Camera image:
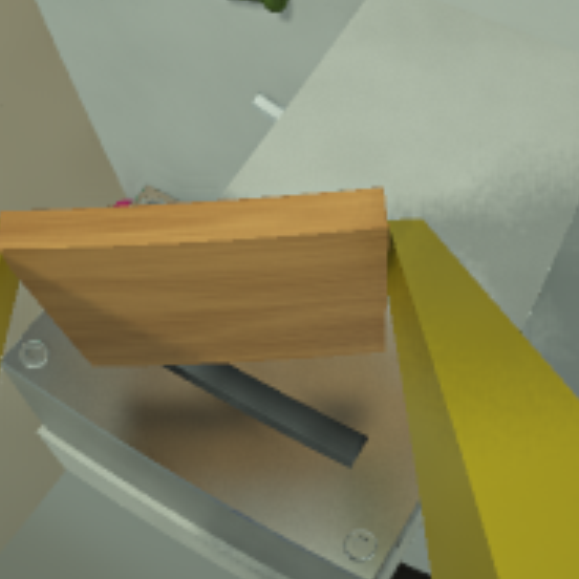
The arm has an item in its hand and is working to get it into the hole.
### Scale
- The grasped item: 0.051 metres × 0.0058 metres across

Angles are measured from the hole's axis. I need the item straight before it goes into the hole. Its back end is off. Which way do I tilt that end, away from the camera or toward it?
Away from the camera.
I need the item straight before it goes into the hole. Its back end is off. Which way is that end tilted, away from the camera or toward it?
Toward the camera.
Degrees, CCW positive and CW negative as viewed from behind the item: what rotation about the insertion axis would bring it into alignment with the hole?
-33°
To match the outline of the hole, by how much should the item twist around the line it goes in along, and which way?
Clockwise, 33°.
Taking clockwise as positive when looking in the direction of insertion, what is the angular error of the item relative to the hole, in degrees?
-33°
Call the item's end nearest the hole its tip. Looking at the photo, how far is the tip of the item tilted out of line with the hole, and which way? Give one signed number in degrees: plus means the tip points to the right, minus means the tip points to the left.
5°
